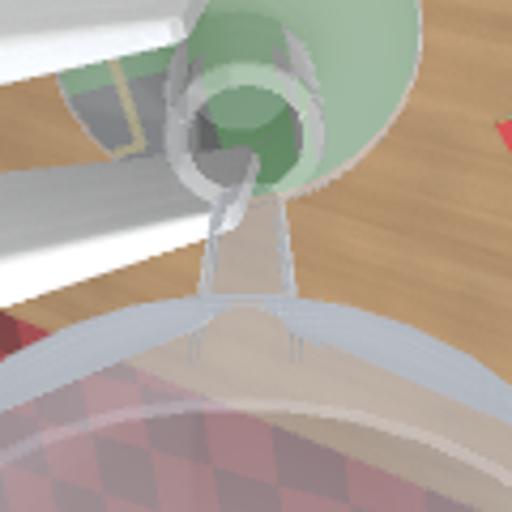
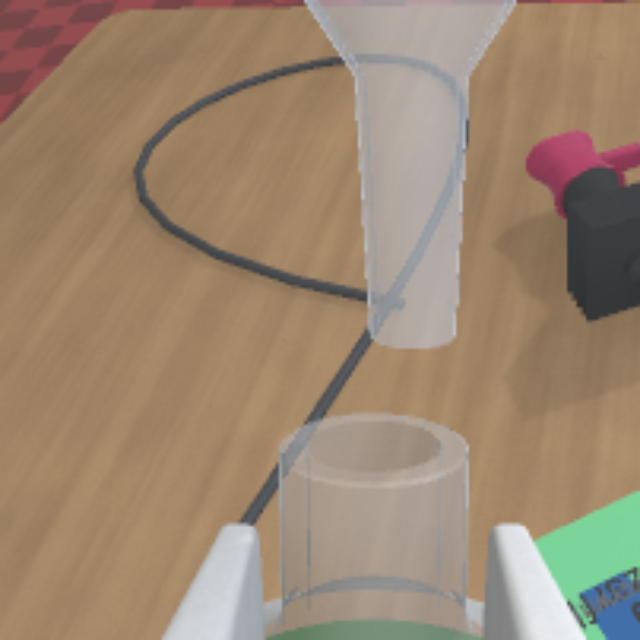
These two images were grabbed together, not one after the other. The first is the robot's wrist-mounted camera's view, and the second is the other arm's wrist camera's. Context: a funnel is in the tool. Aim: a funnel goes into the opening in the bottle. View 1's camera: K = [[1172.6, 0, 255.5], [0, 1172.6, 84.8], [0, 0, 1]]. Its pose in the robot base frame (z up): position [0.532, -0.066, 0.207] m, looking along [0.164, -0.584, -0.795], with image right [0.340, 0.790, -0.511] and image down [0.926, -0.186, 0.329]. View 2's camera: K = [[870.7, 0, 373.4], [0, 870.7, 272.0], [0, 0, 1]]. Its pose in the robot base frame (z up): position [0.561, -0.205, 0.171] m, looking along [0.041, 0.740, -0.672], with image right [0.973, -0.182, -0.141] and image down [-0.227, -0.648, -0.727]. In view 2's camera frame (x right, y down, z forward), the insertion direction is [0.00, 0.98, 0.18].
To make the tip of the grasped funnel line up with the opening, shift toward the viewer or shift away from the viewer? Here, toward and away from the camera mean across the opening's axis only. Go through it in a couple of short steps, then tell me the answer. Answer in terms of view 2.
View 2: tip at x=412, y=335, opening at x=373, y=444
View 1: tip at x=248, y=216, opening at x=245, y=139
Let g be the gap along the axis, d the offset away from view 2's camera, and s the offset to the right in view 2
s ≈ 3.9 mm
In view 2 it looks 10.6 mm out along the axis: 0.93 g + 0.37 d - 0.01 s = 10.6
In view 1 it looks -0.4 mm across the axis (right is positive): 0.99 d + 0.17 s = -0.4
Solving: g = 11.9 mm, d = -1.1 mm
=> Away
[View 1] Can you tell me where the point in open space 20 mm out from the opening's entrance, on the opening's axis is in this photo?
x=252, y=220
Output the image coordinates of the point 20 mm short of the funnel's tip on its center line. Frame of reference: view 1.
x=246, y=317
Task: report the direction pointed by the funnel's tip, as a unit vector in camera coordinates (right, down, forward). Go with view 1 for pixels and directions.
[0.00, -0.38, 0.93]
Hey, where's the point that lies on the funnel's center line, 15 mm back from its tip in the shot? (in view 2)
x=412, y=185
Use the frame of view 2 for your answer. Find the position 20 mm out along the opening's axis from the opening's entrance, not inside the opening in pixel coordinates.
x=373, y=252
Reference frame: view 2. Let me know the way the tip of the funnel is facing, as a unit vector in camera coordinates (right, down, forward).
[0.01, 0.97, 0.22]
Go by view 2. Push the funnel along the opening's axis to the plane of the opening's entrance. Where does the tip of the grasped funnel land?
x=411, y=448
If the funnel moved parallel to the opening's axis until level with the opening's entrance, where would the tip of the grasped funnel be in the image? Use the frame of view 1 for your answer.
x=244, y=169
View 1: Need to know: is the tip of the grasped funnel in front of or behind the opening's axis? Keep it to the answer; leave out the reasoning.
Behind
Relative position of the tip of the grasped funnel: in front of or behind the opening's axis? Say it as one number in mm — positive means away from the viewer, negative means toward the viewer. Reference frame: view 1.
+4.0
